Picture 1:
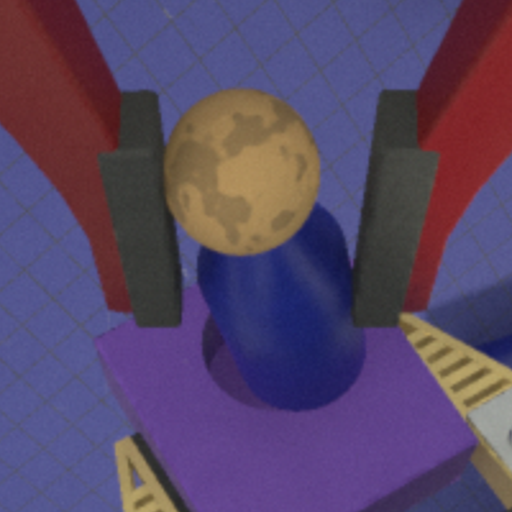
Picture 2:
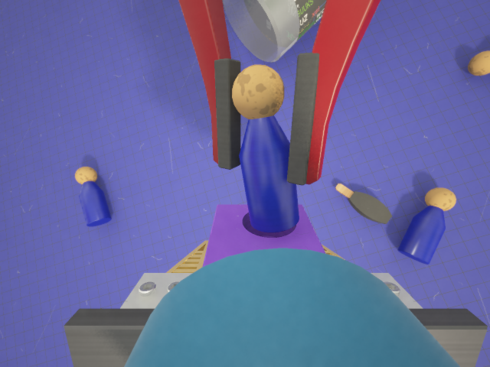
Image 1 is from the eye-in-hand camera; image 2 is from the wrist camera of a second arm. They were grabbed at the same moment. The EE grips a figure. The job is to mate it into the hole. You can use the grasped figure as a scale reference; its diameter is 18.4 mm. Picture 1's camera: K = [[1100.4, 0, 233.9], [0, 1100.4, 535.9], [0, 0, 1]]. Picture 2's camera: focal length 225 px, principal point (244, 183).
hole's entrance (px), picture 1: (275, 342)
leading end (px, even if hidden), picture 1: (302, 352)
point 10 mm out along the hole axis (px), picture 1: (276, 310)
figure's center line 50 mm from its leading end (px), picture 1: (231, 146)
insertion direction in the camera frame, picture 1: [0.03, 0.27, 0.96]
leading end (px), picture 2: (274, 220)
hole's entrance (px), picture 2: (269, 221)
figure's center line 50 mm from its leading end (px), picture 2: (256, 77)
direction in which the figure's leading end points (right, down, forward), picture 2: [0.16, 0.93, 0.32]
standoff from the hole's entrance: 3.6 mm
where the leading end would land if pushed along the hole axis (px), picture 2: (274, 228)
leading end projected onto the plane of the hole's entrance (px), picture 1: (301, 363)
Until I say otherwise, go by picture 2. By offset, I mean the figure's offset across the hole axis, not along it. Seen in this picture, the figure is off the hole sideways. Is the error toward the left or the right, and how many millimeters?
Toward the right, 2.2 mm
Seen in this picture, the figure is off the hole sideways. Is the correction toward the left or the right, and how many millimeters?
Toward the left, 2.2 mm
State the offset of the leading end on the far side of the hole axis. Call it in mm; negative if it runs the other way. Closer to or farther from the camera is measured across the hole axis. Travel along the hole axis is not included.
-4.6
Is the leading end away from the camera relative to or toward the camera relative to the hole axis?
toward
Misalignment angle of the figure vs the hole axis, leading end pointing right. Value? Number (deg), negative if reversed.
10
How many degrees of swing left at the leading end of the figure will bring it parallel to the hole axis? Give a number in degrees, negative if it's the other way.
10
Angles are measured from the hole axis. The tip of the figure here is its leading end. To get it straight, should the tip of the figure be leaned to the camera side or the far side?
Lean it 3° to the far side.
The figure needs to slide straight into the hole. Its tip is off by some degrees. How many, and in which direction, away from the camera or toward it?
3 degrees, toward the camera.
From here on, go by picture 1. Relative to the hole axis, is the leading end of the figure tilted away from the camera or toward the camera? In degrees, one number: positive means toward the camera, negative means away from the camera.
-1
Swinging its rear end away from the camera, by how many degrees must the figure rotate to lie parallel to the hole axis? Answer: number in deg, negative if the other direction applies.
1
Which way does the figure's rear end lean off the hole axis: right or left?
left
